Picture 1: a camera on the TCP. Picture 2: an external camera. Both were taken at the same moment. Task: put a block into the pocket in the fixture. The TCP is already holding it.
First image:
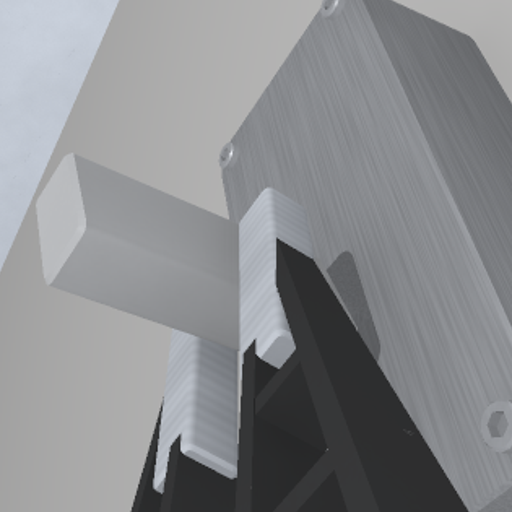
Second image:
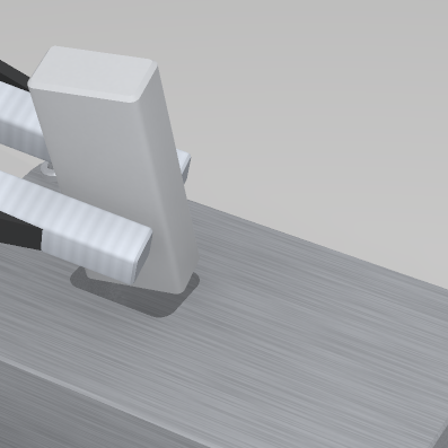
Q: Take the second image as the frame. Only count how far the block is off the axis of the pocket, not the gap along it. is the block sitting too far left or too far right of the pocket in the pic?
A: too far right

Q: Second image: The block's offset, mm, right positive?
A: 1.9 mm

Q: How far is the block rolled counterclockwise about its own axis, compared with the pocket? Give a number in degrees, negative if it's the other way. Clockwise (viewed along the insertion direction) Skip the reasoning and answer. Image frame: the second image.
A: 12

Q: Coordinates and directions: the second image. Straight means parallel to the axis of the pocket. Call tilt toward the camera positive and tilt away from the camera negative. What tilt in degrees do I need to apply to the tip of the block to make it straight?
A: +5°

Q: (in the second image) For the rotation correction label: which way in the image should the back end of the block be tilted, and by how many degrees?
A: Right, 5°

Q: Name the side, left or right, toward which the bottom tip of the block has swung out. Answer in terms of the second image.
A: right

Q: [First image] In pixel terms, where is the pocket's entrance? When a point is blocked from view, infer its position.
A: [341, 323]

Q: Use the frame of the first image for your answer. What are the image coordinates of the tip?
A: [321, 317]

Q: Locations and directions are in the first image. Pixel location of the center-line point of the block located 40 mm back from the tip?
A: [98, 230]

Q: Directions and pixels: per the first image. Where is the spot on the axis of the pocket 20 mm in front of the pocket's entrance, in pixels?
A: [229, 293]

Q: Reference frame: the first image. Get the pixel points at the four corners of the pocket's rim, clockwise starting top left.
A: [349, 243], [384, 357], [332, 409], [304, 295]

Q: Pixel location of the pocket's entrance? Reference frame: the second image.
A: [134, 279]

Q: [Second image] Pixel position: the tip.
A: [143, 268]

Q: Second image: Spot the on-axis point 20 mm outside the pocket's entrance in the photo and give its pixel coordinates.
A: [121, 193]

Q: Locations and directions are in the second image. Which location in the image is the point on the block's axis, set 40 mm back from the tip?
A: [99, 101]

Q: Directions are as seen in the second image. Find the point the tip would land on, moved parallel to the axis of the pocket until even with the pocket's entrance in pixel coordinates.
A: [145, 278]

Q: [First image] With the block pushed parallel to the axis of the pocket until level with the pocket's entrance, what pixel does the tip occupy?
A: [334, 320]
